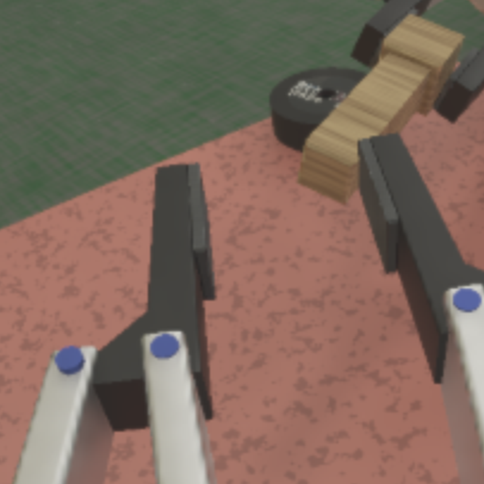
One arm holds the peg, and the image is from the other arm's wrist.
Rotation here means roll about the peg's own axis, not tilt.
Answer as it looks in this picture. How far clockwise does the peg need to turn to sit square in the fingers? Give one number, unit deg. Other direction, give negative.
11

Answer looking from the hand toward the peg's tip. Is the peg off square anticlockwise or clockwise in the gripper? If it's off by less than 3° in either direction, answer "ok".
Clockwise

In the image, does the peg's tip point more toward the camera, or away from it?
Toward
